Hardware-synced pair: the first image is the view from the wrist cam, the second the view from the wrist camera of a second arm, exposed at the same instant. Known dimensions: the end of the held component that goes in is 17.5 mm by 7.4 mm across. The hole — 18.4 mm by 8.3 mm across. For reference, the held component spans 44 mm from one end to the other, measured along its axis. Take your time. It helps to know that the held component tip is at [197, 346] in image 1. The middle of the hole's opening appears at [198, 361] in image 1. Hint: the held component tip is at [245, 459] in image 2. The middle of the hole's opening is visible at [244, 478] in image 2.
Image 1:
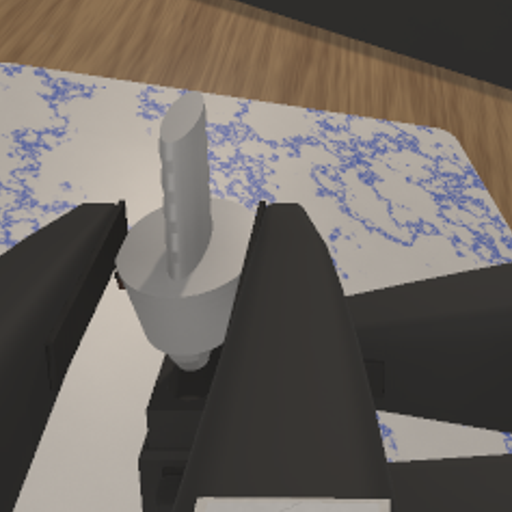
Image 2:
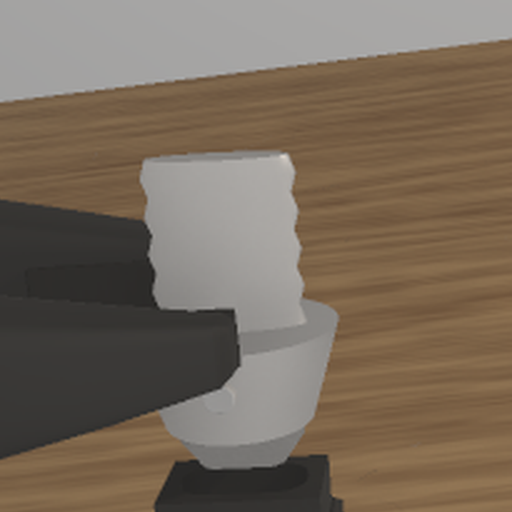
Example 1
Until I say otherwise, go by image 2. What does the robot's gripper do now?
It's lined up and straight, so guide it straight in.
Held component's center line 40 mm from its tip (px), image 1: [183, 136]
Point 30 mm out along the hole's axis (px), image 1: [189, 208]
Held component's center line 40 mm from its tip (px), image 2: [218, 184]
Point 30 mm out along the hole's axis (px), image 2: [225, 278]
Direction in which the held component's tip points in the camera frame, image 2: [0.05, 0.97, 0.24]
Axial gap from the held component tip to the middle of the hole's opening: 2.9 mm
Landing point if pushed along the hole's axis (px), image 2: [246, 477]
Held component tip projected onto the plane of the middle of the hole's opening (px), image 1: [198, 360]
